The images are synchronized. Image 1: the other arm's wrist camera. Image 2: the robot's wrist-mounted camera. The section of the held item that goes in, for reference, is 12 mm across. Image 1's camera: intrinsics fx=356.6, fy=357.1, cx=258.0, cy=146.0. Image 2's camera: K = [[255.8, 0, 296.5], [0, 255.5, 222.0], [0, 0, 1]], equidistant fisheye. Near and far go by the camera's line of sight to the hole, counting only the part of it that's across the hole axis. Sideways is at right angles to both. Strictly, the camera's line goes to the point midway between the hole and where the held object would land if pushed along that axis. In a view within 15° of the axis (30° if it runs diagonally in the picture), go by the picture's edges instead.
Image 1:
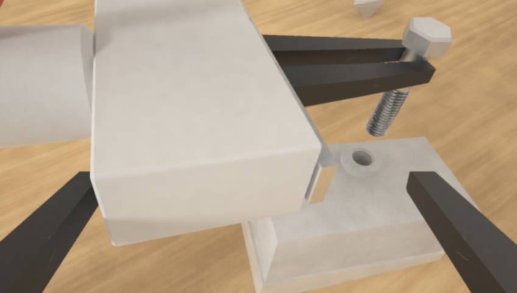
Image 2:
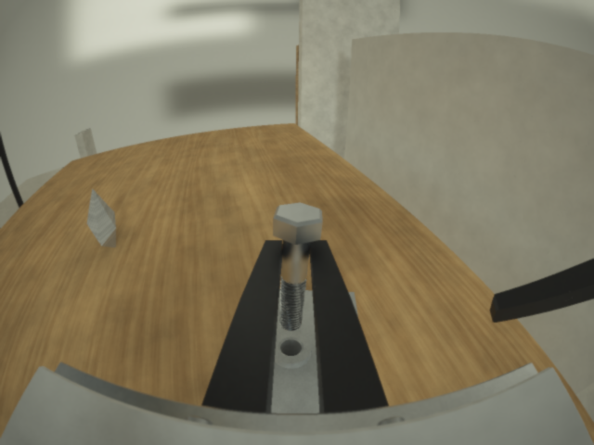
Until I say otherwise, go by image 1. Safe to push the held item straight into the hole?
Yes. It's lined up and straight, so push it straight in.
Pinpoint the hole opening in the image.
(362, 156)
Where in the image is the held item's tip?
(375, 130)
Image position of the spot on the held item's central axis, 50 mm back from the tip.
(415, 57)
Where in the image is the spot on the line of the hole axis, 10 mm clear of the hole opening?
(368, 145)
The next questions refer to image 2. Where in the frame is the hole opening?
(290, 346)
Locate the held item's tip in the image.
(290, 323)
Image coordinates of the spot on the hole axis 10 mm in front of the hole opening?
(291, 336)
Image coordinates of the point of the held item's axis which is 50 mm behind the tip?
(296, 245)
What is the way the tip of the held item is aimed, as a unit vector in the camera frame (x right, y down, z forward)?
[-0.06, 0.89, 0.45]
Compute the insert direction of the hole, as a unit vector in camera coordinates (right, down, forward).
[-0.02, 0.89, 0.45]
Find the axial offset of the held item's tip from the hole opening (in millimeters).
22.3 mm
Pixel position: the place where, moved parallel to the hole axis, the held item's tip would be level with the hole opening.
(290, 346)
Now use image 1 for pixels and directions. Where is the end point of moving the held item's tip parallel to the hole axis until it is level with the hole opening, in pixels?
(362, 156)
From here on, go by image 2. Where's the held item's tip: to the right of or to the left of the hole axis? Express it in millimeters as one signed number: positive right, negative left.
-0.3
